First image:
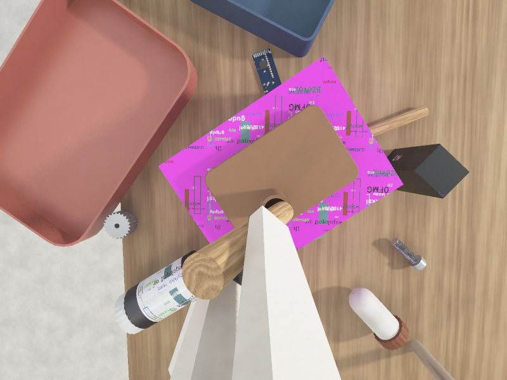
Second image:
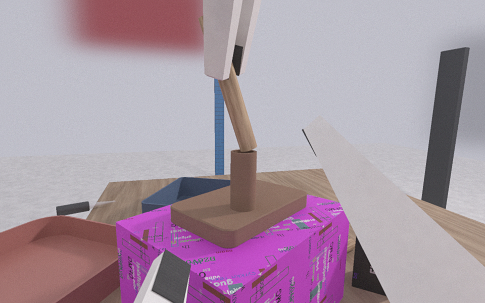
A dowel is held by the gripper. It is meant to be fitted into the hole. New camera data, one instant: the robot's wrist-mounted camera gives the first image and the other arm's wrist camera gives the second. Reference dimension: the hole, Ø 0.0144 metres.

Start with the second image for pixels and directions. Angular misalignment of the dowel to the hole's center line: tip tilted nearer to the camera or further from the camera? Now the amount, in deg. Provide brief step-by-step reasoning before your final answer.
If it were straight, the dowel would be seen about 81° from end-on
It's seen about 75° from end-on
Its back end leans 81 - 75 = 6° nearer to the camera, so its tip points further from the camera
Answer: 6° further

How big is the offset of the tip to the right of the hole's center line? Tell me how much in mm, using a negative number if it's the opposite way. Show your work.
Tip at (248, 148), hole at (243, 151)
Gap along the axis ≈ 2.1 mm
Pushed straight in, it lands at (248, 151)
Its miss has a component of 5.0 px to the right
Scale that way ≈ 1.44 px/mm
Offset = 5.0 / 1.44 = 3.5 mm
Answer: 3.5

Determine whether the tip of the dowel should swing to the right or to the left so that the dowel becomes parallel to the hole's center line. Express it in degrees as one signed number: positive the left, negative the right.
17
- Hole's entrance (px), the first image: (276, 210)
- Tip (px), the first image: (282, 212)
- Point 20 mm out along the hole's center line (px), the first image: (279, 217)
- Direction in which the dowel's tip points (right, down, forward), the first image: [0.34, -0.09, 0.94]
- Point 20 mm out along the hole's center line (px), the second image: (244, 122)
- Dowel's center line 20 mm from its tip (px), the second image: (240, 121)
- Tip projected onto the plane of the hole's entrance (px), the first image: (282, 211)

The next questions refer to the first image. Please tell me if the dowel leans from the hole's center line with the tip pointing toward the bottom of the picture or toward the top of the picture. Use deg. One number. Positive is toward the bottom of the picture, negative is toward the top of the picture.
-1

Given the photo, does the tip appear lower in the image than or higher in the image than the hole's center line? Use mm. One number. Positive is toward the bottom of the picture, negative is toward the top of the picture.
0.5

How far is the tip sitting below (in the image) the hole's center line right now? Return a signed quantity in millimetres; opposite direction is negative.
0.5
